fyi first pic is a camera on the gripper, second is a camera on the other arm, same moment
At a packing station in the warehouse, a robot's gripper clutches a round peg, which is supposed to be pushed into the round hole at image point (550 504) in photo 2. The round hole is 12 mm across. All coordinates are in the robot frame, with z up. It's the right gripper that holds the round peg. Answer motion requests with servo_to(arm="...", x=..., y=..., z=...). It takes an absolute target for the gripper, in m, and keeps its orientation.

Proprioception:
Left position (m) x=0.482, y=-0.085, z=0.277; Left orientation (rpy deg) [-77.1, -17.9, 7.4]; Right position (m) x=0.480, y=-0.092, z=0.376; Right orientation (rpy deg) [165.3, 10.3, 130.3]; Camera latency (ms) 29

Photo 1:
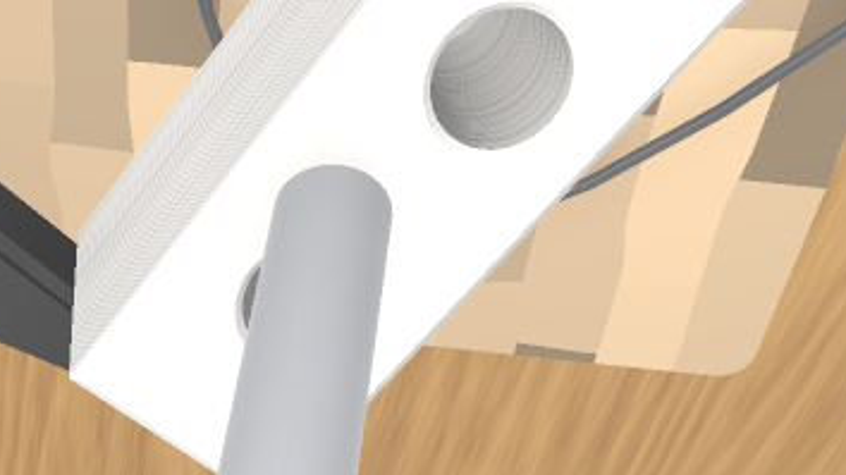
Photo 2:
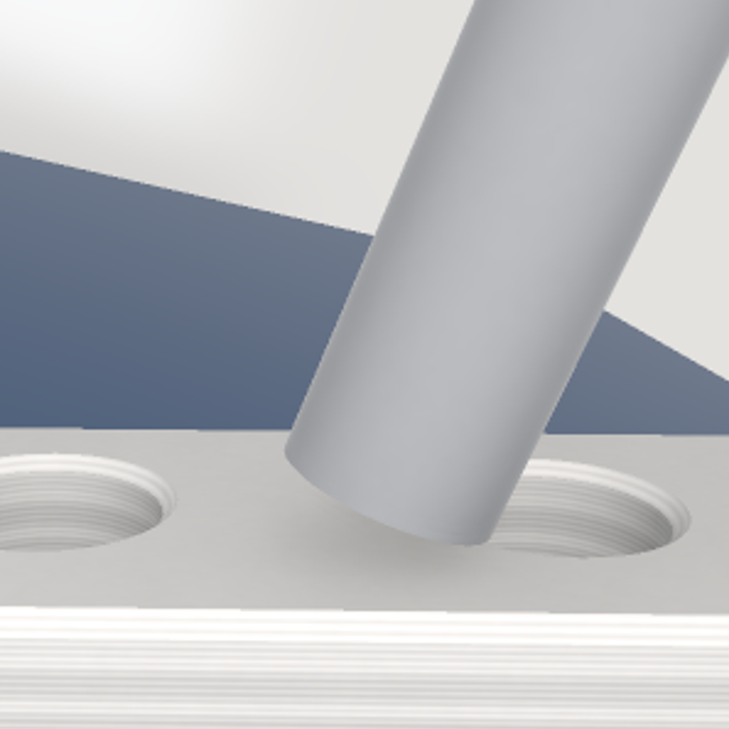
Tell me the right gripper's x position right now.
0.480
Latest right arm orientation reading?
[165.3, 10.3, 130.3]
